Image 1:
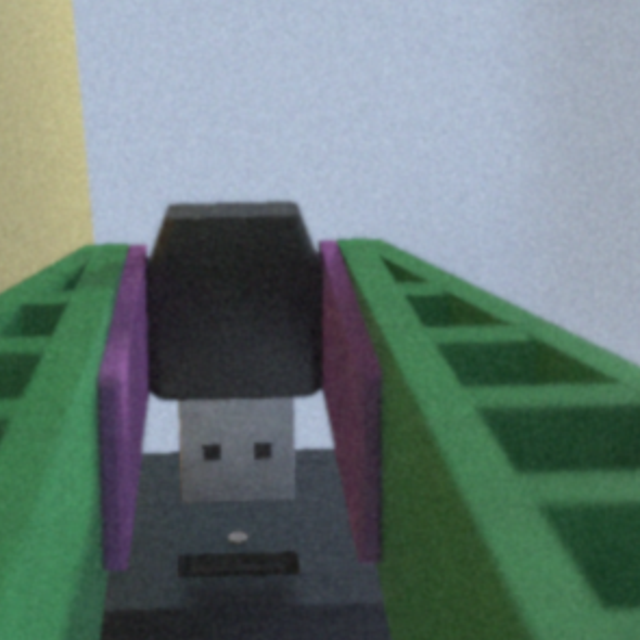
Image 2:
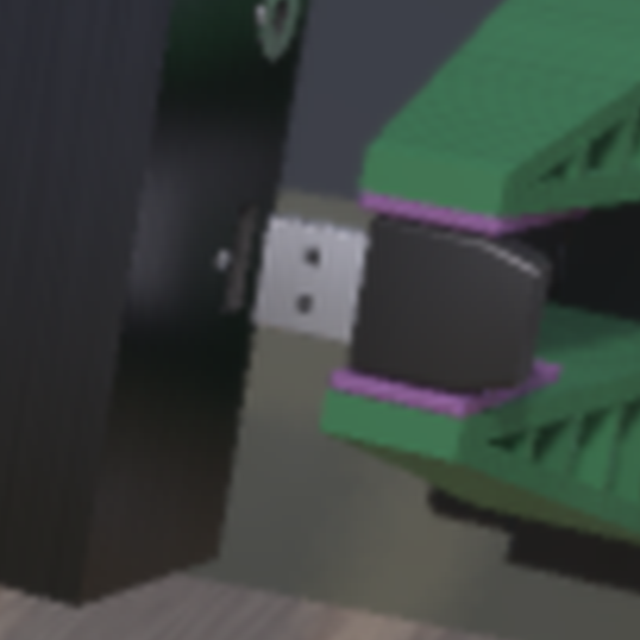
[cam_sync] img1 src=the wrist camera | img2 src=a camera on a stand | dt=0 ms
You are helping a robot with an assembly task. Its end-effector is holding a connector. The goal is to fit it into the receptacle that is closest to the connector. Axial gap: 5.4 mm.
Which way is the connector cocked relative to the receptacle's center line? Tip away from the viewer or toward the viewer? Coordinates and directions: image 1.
away
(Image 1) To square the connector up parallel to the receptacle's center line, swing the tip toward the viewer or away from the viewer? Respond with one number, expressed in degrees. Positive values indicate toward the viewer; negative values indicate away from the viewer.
3
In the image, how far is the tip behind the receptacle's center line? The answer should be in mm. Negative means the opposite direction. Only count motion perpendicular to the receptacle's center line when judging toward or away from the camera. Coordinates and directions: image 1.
5.0
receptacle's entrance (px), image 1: x=238, y=564
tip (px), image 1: x=237, y=492
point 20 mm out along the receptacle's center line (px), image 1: x=235, y=374
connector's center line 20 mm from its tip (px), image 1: x=234, y=311
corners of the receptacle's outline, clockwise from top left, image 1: x=178, y=554, x=297, y=551, x=300, y=574, x=176, y=577
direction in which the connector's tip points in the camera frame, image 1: [0.01, 0.99, 0.15]
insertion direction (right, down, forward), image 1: [0.02, 0.99, 0.10]
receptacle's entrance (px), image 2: x=240, y=256
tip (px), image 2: x=266, y=268
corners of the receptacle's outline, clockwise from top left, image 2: x=240, y=203, x=257, y=201, x=240, y=309, x=222, y=312
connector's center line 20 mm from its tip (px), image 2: x=437, y=304
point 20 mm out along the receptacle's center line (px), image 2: x=404, y=292
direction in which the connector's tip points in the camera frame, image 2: [-0.91, -0.23, 0.35]
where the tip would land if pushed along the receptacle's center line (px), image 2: x=222, y=259
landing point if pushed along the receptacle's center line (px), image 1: x=238, y=541
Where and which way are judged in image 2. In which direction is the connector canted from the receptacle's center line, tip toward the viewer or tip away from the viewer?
toward
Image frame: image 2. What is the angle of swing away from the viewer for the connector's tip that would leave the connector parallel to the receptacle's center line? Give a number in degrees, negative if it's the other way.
3
